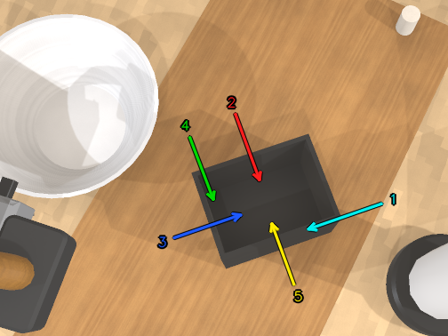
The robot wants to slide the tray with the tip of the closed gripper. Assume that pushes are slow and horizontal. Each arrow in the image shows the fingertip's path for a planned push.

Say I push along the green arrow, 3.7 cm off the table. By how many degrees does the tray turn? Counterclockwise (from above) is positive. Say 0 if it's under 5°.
19

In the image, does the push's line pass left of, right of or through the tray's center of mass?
Left of it

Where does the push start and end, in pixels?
From (189, 137) to (213, 199)
